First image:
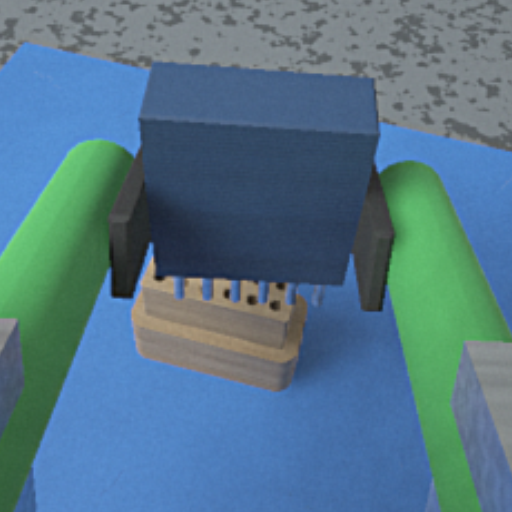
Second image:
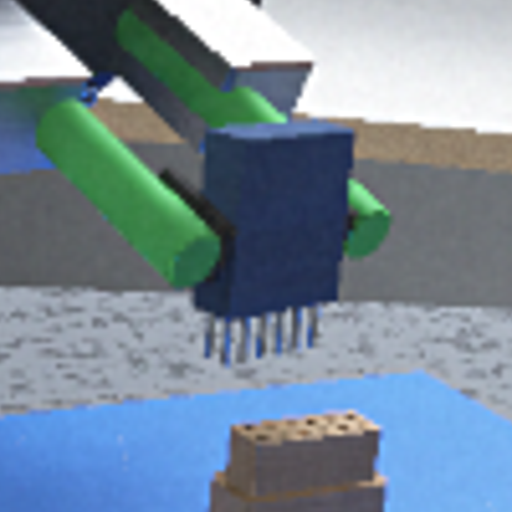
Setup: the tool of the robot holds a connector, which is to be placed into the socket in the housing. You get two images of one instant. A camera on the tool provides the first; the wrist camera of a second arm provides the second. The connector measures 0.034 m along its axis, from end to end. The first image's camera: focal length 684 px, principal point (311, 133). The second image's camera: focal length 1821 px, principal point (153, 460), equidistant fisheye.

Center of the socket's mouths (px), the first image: (221, 280)
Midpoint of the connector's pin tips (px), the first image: (249, 286)
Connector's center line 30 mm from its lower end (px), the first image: (261, 121)
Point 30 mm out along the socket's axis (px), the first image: (223, 138)
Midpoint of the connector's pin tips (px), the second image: (260, 352)
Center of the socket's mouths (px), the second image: (306, 426)
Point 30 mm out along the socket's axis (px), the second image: (329, 231)
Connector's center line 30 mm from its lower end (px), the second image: (280, 153)
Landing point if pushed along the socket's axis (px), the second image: (253, 416)
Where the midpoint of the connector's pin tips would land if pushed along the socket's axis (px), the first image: (247, 325)

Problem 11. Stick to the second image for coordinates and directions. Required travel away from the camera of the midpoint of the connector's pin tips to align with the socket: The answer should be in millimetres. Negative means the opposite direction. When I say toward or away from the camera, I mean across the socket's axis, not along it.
-1.9

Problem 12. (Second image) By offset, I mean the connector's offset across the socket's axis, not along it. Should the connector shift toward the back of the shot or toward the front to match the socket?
Toward the front

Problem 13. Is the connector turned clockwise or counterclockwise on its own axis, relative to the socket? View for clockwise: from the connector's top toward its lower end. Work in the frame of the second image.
Counterclockwise

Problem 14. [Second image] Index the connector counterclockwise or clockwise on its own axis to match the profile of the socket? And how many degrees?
Clockwise, 13°

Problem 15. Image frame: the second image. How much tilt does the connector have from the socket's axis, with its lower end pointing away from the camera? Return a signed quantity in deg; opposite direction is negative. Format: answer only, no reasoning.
0

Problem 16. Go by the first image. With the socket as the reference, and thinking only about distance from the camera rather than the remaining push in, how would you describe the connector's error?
Closer to the camera than the target
